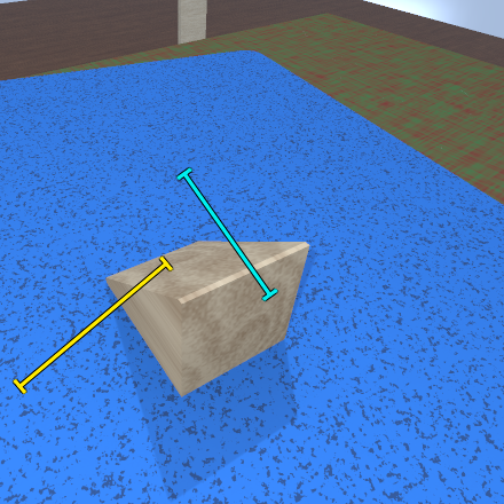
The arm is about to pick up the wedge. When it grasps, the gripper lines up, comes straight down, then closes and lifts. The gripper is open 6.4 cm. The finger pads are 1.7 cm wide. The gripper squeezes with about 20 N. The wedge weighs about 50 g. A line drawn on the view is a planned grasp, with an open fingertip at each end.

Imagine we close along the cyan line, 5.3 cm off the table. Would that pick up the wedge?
No.
